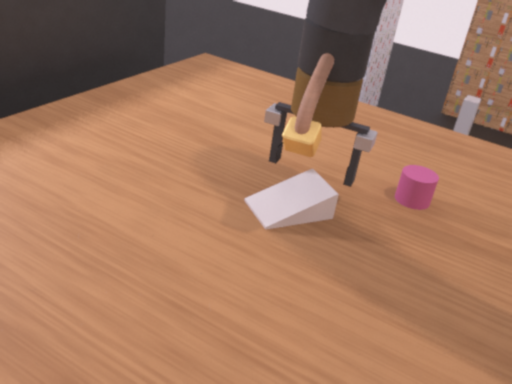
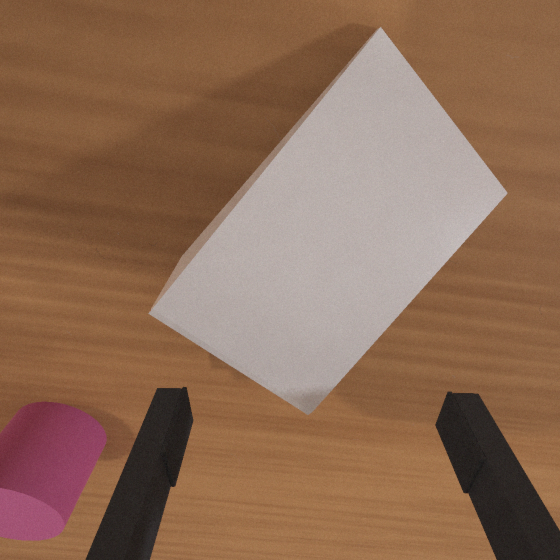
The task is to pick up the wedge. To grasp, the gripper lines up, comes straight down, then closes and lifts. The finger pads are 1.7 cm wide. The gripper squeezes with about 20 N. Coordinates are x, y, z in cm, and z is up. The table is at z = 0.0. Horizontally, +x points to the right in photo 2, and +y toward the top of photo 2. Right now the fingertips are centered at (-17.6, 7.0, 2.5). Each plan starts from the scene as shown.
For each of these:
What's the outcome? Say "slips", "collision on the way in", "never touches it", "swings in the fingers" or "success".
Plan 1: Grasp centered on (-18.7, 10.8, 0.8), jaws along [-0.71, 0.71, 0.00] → success
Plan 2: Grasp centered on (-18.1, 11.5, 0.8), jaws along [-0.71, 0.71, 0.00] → success
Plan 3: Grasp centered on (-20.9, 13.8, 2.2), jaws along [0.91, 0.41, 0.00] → slips
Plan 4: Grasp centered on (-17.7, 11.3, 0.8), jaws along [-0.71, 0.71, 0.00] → success
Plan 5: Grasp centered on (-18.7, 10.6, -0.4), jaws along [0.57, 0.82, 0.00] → collision on the way in
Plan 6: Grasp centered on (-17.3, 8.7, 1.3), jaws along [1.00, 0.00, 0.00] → slips
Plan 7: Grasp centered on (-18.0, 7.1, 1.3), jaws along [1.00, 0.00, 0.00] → slips
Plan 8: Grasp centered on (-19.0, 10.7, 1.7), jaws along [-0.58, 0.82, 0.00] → success
